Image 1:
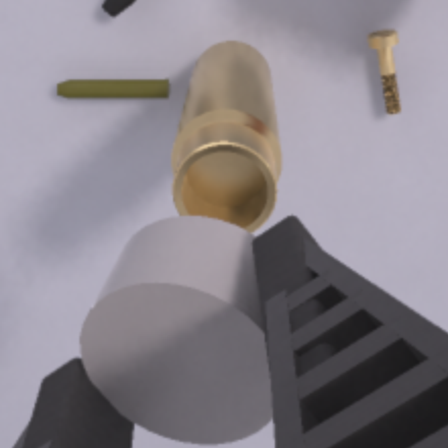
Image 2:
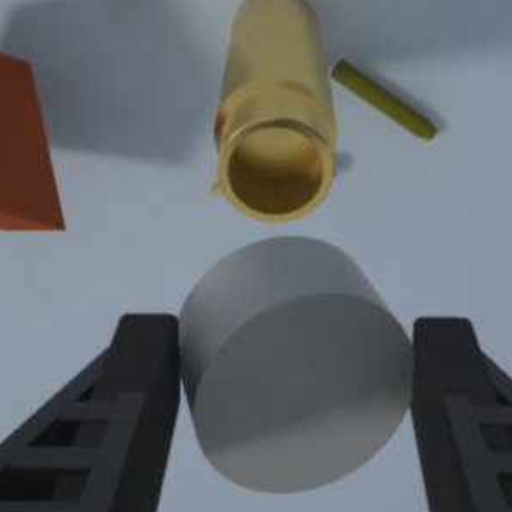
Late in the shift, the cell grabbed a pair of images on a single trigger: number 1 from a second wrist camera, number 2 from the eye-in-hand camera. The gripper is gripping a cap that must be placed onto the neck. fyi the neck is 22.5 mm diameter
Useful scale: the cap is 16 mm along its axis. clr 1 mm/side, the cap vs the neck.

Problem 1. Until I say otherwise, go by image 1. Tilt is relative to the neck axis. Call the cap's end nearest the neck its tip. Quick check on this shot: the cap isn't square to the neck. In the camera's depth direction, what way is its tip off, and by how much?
Toward the camera, 12°

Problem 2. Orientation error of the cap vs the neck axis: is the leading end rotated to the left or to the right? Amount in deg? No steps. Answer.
Right, 10°

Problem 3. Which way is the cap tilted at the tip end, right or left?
Right

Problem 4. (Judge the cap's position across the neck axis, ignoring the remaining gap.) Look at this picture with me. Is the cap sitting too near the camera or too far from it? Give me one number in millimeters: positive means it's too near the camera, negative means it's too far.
+2 mm

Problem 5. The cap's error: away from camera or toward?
Toward the camera.
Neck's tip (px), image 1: (224,192)
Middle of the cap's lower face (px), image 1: (205,293)
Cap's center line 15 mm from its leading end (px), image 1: (180,364)
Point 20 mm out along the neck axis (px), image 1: (221,234)
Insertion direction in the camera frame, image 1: [0.06, -0.25, 0.97]
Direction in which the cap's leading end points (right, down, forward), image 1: [0.25, -0.42, 0.87]
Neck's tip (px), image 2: (275,172)
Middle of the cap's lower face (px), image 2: (276,328)
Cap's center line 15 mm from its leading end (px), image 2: (307,393)
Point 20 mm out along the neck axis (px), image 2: (275,224)
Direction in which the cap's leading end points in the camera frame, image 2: [-0.29, -0.29, 0.91]
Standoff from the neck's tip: 45 mm
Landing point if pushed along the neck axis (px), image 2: (276,185)
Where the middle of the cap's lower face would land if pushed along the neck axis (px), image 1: (215,183)

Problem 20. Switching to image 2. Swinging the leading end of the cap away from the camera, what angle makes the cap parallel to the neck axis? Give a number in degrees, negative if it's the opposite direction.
-2

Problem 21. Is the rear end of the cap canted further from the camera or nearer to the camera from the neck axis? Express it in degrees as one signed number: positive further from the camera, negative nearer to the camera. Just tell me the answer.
-2
